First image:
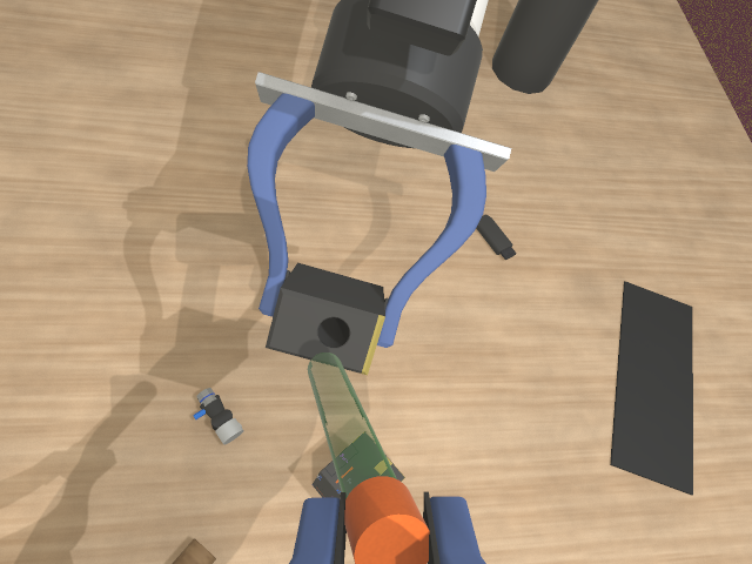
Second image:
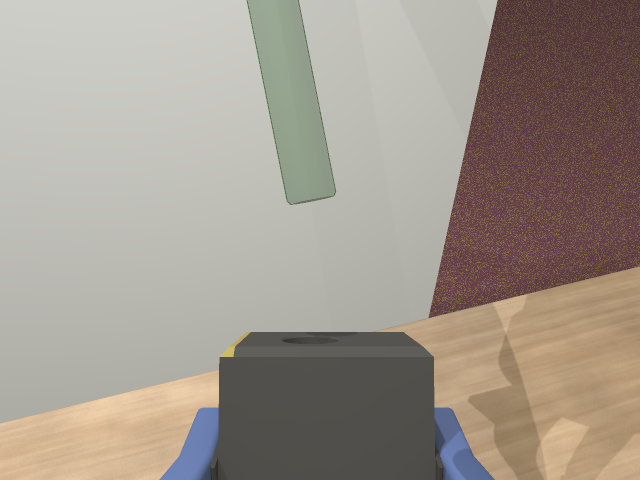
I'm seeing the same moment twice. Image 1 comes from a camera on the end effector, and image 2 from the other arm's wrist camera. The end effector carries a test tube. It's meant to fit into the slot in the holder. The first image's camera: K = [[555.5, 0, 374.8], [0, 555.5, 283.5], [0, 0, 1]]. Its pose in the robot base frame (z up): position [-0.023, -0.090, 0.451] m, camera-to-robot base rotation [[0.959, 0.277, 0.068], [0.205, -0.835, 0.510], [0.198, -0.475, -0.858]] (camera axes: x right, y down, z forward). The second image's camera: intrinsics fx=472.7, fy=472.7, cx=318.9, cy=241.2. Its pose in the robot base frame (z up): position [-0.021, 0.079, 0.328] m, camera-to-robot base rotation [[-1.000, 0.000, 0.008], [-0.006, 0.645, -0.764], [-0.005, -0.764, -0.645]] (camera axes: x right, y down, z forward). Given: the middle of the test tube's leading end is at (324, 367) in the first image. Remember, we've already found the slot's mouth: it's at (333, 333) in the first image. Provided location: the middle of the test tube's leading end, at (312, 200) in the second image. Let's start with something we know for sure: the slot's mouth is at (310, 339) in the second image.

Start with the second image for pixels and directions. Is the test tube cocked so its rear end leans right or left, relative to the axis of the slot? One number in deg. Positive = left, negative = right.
11
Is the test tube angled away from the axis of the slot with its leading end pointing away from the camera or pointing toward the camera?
Away
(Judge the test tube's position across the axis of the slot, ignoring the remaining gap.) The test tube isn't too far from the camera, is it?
Yes, it is.
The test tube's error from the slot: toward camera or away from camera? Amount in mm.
Away from camera, 2.2 mm.
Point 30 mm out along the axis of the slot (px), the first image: (327, 359)
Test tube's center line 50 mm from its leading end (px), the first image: (347, 428)
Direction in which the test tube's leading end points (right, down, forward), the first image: [-0.21, -0.19, 0.96]
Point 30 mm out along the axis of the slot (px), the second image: (310, 214)
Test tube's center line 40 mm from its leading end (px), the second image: (280, 38)
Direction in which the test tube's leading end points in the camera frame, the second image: [0.19, 0.98, 0.04]
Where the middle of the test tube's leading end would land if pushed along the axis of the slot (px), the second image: (312, 338)
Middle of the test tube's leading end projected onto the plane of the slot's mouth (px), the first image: (331, 337)
